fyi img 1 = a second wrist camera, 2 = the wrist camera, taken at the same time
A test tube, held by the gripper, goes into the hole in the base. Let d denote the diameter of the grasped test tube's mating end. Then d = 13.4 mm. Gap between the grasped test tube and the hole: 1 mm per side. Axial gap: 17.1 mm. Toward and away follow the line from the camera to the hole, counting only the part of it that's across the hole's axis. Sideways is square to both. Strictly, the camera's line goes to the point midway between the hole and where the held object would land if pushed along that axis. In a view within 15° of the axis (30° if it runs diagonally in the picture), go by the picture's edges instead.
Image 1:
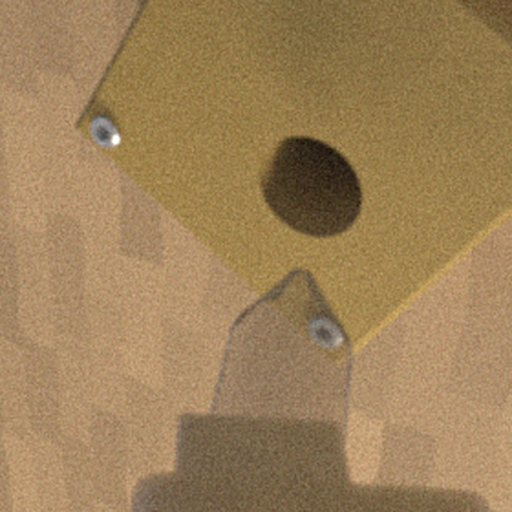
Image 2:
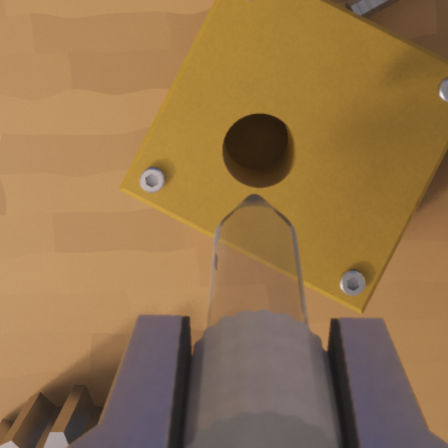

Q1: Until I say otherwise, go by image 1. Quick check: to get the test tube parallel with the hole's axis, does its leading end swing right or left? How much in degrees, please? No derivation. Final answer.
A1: 17.2° right
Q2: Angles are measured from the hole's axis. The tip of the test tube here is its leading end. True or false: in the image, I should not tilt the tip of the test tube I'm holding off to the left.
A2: True
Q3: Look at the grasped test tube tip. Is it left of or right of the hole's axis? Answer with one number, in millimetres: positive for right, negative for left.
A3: 7
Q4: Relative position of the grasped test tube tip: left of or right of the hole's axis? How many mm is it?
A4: 7 mm right
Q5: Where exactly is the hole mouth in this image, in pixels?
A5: [308, 187]
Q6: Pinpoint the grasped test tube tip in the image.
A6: [300, 279]
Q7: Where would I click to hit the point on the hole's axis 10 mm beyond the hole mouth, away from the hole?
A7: [276, 221]
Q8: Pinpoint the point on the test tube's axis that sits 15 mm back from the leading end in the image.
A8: [286, 367]
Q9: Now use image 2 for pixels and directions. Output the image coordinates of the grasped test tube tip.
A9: [254, 201]
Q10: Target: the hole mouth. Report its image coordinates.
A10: [259, 150]
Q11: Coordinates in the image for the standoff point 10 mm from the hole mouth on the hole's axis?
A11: [261, 157]
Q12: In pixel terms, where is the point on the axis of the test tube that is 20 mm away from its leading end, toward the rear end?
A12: [256, 274]
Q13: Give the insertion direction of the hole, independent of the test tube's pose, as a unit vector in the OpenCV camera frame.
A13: [0.01, 0.00, 1.00]
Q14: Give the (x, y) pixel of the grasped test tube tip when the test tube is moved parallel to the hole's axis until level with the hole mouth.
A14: [251, 183]
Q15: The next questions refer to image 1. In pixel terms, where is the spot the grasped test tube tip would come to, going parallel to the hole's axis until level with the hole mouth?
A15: [353, 213]
